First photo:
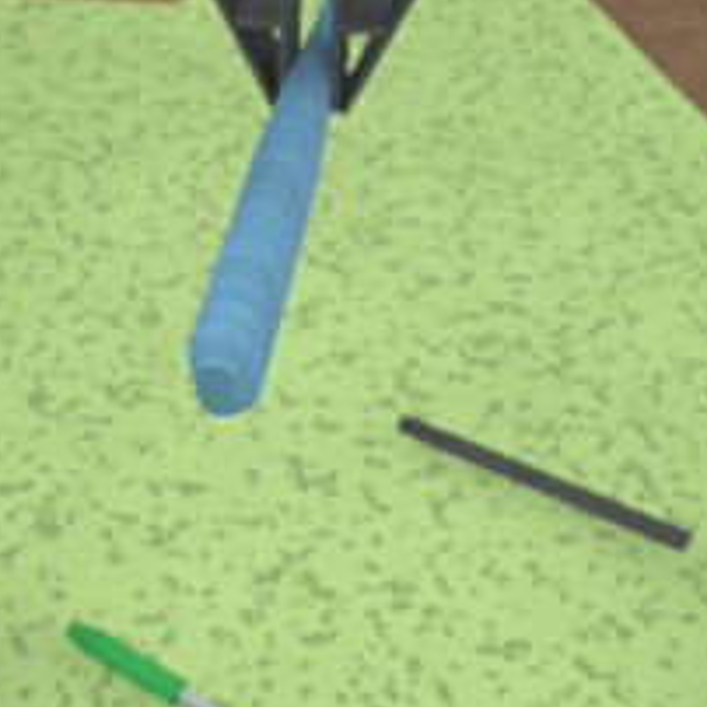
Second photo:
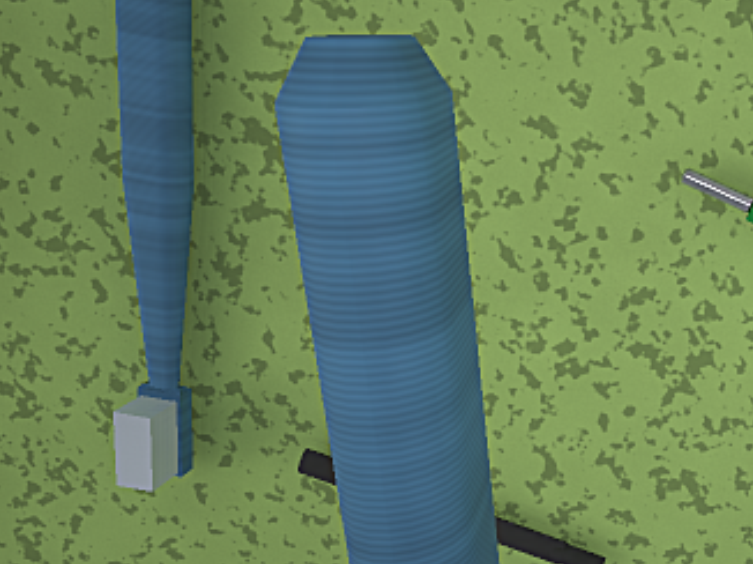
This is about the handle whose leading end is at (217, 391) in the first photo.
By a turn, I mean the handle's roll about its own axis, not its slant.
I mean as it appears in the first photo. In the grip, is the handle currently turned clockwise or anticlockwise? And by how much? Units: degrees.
Anticlockwise, 7°

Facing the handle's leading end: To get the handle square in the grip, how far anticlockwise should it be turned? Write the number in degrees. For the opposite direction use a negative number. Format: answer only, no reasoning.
-7

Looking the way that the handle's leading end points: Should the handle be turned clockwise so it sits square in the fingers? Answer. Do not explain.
No

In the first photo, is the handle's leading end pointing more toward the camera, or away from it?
Toward

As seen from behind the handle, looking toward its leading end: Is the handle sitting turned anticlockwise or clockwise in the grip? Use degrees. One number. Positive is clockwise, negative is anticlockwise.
+7
